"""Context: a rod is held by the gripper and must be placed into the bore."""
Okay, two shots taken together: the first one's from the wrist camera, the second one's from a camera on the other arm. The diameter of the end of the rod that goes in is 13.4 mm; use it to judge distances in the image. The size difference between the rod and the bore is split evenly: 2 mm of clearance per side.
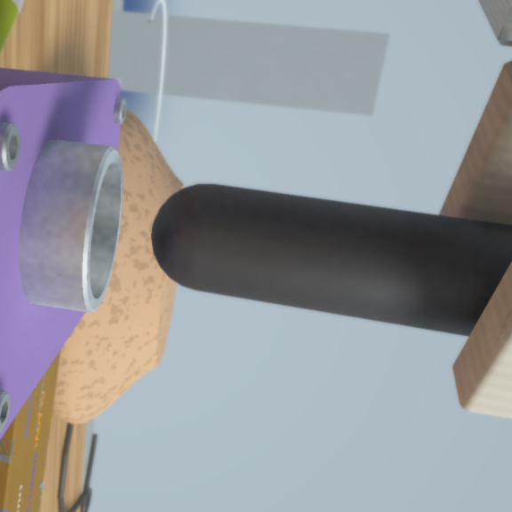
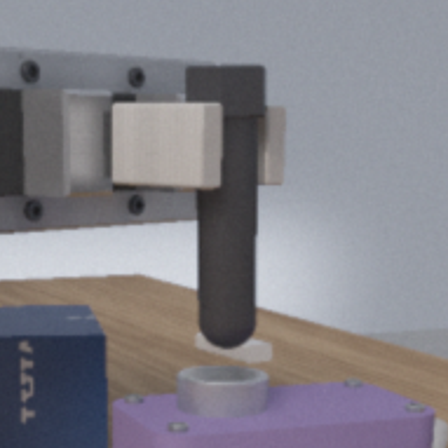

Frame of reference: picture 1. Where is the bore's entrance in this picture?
(106, 230)

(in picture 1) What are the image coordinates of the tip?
(153, 229)

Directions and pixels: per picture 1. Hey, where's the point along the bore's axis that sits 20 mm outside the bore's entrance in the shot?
(268, 252)

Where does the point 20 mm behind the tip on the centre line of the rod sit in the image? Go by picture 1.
(316, 254)

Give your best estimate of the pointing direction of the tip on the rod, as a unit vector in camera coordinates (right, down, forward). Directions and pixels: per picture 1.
[-0.97, -0.16, 0.17]

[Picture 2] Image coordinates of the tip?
(227, 348)

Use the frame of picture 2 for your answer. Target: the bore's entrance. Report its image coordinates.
(222, 373)

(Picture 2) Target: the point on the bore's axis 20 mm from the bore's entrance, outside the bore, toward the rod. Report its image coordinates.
(224, 285)

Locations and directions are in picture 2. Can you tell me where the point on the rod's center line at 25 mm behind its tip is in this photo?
(227, 236)

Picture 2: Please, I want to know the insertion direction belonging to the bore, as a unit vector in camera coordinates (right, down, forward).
[-0.01, 0.96, 0.28]

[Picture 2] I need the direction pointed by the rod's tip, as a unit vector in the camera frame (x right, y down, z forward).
[0.02, 0.95, 0.31]

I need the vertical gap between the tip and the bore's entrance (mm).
5.7

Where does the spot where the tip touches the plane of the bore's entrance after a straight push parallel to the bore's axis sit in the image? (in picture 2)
(227, 373)

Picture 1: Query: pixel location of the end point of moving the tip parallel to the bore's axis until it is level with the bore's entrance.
(109, 223)

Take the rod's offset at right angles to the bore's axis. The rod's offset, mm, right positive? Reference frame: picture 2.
1.0 mm

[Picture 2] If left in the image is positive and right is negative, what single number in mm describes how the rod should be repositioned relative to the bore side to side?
+1.0 mm

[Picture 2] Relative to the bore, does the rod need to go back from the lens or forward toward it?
Forward toward the lens, 1.1 mm.

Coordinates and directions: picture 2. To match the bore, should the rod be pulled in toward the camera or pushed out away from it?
Pulled in

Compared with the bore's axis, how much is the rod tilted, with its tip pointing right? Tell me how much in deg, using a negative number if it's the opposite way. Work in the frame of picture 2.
1

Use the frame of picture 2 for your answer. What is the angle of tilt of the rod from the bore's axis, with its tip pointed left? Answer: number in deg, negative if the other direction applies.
-1

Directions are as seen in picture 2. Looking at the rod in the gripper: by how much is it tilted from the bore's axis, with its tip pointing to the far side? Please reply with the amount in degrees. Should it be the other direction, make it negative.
1
